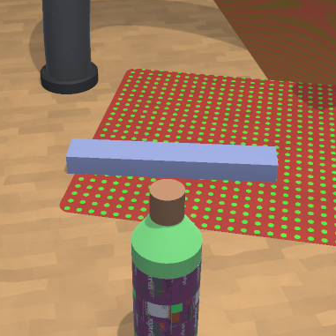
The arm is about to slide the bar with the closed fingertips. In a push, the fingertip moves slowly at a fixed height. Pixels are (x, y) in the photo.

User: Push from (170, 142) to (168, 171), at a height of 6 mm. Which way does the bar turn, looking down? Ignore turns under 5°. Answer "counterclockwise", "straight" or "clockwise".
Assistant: counterclockwise
